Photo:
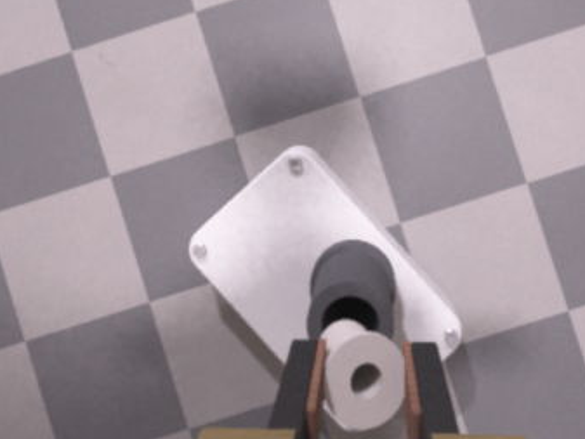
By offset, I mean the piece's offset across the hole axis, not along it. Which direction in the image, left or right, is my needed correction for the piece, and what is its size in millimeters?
Right, 1.1 mm
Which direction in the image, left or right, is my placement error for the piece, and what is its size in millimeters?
Left, 1.1 mm
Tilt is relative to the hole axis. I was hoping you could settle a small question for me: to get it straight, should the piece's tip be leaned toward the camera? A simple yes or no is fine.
Yes
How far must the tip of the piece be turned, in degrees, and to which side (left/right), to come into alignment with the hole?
15 degrees, right
